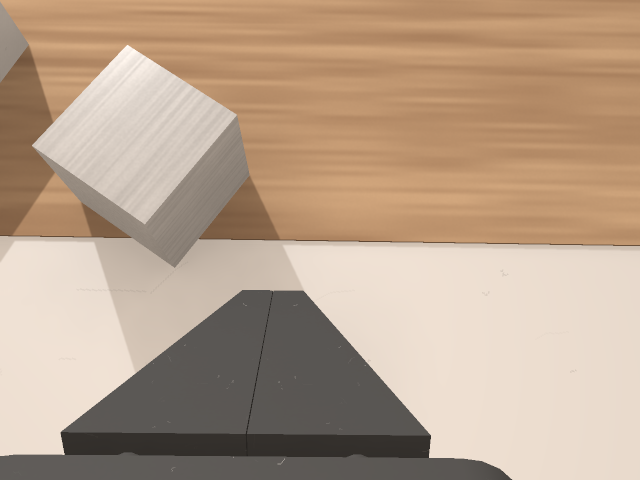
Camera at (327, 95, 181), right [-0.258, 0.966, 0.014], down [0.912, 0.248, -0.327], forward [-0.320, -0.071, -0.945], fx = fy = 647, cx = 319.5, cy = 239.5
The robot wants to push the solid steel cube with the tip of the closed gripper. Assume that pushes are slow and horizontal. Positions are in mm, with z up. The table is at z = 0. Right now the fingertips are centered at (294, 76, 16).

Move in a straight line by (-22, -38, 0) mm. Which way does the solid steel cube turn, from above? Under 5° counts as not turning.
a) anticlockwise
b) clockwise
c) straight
b

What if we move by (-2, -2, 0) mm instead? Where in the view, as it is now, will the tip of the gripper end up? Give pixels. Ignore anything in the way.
(267, 304)

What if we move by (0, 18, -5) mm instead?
(341, 336)

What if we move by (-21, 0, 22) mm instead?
(292, 210)

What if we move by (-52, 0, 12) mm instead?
(325, 120)
